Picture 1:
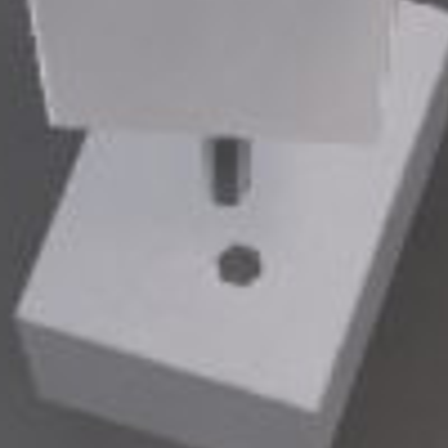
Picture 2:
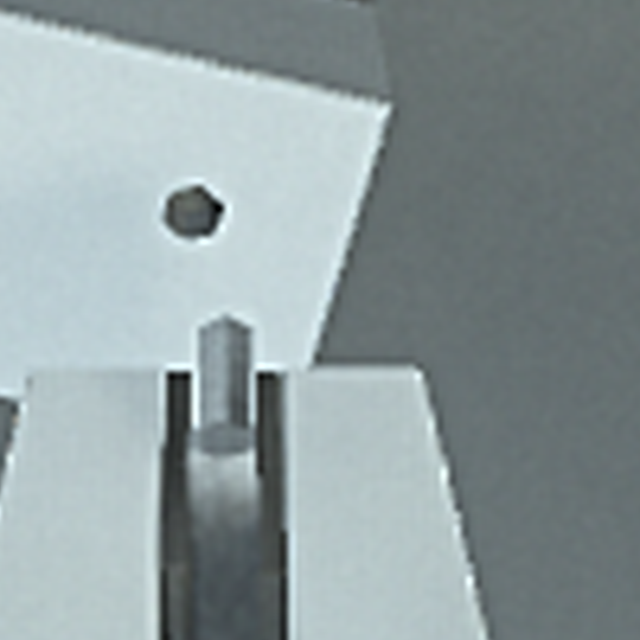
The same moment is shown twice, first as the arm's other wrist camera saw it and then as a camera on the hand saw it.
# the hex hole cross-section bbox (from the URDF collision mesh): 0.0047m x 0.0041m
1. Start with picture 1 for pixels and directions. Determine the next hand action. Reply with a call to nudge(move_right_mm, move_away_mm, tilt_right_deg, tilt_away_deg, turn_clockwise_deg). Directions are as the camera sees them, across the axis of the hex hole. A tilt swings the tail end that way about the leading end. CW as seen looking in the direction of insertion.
nudge(0.8, 1.9, -2, -1, 15)
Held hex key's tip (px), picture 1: (226, 188)
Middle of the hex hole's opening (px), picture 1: (239, 265)
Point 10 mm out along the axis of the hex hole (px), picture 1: (237, 215)
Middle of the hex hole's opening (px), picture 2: (192, 212)
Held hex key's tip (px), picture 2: (226, 340)
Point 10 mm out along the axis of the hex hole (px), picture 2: (194, 274)
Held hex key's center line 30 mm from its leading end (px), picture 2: (226, 572)
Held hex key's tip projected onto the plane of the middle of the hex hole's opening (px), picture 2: (220, 219)
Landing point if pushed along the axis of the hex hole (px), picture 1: (232, 284)
